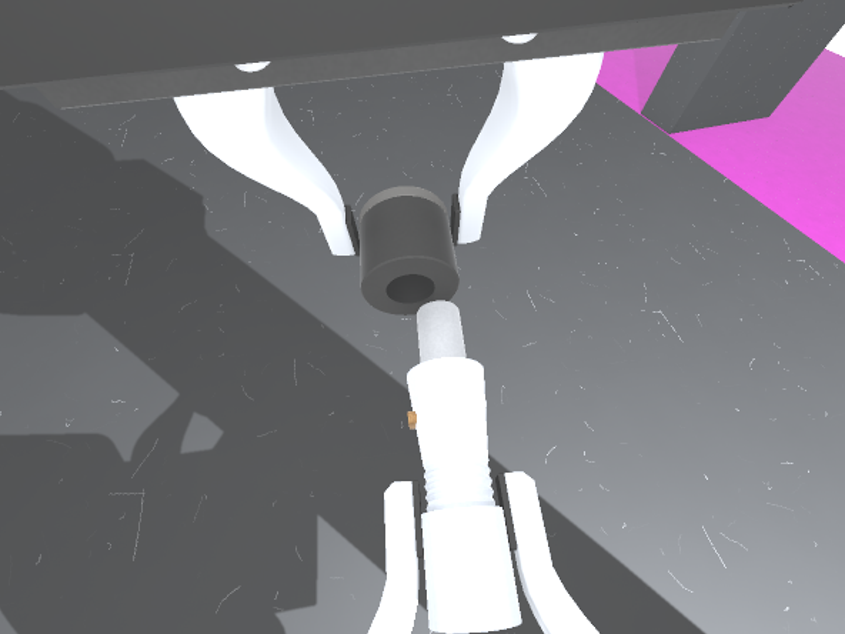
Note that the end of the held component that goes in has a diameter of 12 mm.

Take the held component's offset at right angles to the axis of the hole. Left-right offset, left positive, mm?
-6.4 mm
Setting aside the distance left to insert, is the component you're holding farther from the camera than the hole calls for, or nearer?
Farther
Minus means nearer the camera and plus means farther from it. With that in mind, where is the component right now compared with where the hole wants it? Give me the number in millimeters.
+11.3 mm
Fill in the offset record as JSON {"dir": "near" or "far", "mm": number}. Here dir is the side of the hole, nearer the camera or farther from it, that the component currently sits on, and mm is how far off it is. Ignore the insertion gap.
{"dir": "far", "mm": 11.3}
